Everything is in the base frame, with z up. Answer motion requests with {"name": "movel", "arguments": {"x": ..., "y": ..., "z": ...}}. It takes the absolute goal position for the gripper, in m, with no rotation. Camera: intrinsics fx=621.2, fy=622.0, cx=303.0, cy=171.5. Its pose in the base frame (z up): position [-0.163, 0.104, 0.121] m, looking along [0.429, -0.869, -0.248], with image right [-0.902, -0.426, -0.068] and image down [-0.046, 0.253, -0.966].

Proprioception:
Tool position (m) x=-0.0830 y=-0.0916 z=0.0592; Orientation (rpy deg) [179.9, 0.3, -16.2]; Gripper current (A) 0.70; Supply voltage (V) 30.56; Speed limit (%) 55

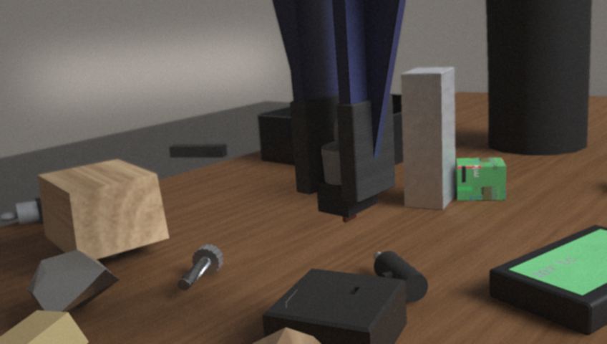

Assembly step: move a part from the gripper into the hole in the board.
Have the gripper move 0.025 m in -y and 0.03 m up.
{"name": "movel", "arguments": {"x": -0.0830, "y": -0.1166, "z": 0.0892}}
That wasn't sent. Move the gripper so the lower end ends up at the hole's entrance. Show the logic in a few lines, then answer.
Now at x=-0.0830 y=-0.0916 z=0.0592
Move by x=0.0001 y=-0.0018 z=-0.0285
x: -0.0830 + 0.0001 = -0.0829
y: -0.0916 - 0.0018 = -0.0934
z: 0.0592 - 0.0285 = 0.0307
So: {"name": "movel", "arguments": {"x": -0.0829, "y": -0.0934, "z": 0.0307}}
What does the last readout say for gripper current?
0.70 A
